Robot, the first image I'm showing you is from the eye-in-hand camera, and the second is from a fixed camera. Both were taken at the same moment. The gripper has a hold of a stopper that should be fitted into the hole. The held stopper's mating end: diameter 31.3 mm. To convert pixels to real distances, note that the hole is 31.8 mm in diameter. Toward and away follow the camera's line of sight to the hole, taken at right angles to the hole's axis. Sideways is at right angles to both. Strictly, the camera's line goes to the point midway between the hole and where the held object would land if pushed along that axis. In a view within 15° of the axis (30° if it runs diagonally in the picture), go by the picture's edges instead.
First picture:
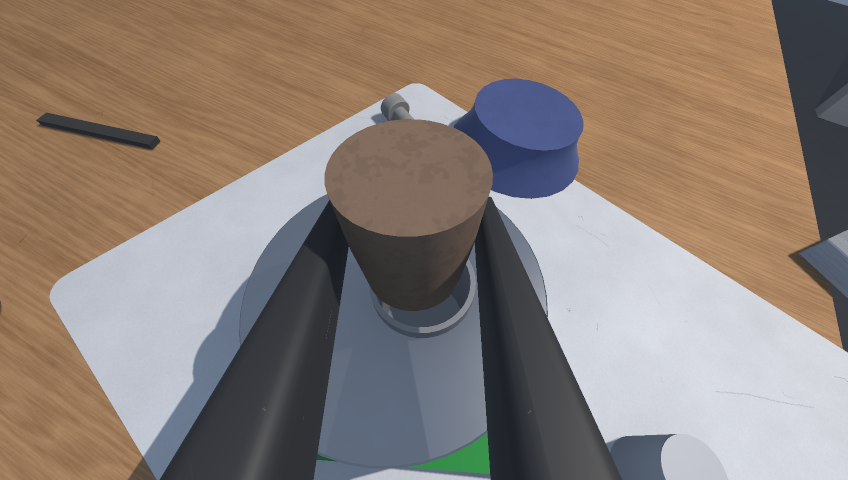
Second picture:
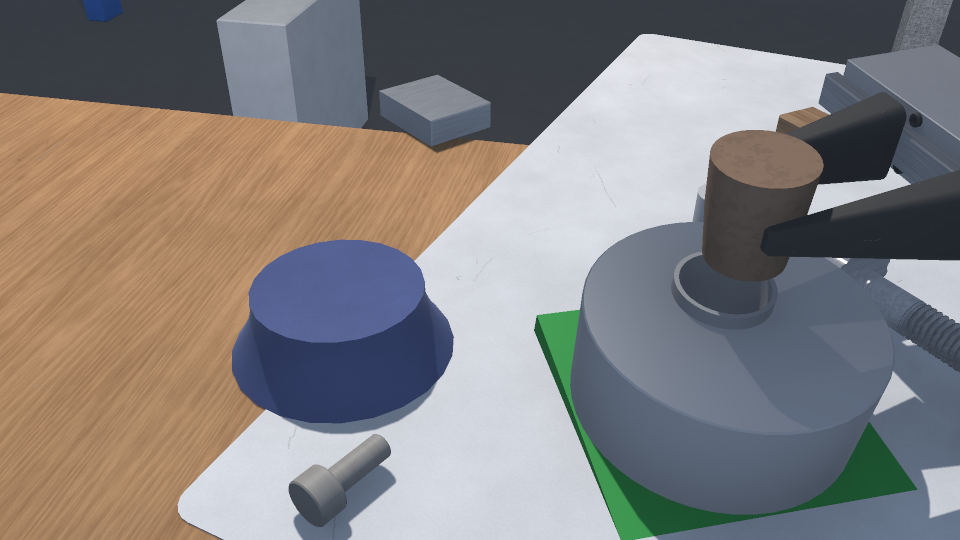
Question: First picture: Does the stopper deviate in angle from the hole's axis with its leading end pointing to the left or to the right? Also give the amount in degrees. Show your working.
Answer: Leading end at x=413, y=266
30 mm back along its center line: x=410, y=196
If it were straight, that would be at x=407, y=202
The difference has a component of 3.6 px to the right
At about 4.61 px/mm, that's 3.6 / 4.61 = 0.8 mm
Its tail end leans asin(0.8 / 30) = 2° that way, so its leading end points to the left
So: left, 2°
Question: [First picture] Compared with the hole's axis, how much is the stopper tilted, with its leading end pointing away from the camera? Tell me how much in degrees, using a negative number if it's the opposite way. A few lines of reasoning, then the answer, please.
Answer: If it were straight, the stopper would be seen about 28° from end-on
It's seen about 31° from end-on
Its tail end leans 31 - 28 = 3° further from the camera, so its leading end points nearer to the camera
So: -3
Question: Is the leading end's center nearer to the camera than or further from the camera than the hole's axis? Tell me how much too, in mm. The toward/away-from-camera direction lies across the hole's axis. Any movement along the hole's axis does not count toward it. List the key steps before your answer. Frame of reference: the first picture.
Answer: The first picture: leading end at x=413, y=266, hole at x=422, y=279
The second picture: leading end at x=743, y=254, hole at x=725, y=282
Let g be the gap along the axis, d the offset away from the first picture's camera, and s the offset to the right in the first picture
s ≈ -2.4 mm
In the first picture it looks 3.9 mm out along the axis: 0.43 g + 0.9 d + 0.02 s = 3.9
In the second picture it looks 10.6 mm out along the axis: 0.78 g - 0.43 d + 0.45 s = 10.6
Solving: g = 13.8 mm, d = -2.2 mm
So: nearer, 2.2 mm
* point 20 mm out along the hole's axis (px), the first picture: x=420, y=249
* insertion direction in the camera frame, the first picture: [0.00, 0.54, 0.84]
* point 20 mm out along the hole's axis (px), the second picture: x=738, y=237
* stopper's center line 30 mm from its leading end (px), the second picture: x=760, y=179
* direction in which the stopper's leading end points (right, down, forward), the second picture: [0.03, 0.76, 0.64]
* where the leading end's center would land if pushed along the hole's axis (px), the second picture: x=734, y=285
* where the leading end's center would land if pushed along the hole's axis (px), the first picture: x=415, y=286
